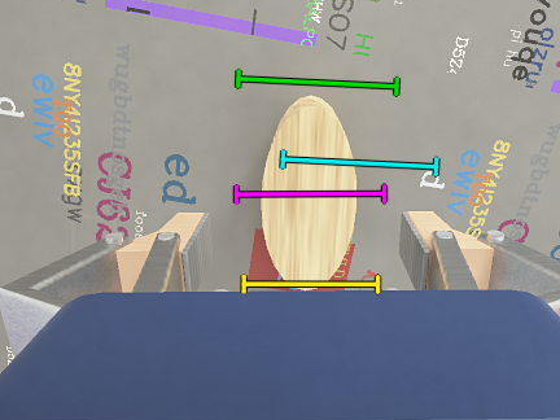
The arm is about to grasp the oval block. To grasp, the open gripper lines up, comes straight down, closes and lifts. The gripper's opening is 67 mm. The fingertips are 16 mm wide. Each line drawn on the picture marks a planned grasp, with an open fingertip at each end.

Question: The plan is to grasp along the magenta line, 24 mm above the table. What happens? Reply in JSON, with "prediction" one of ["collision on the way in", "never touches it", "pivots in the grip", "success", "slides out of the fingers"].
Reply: {"prediction": "success"}
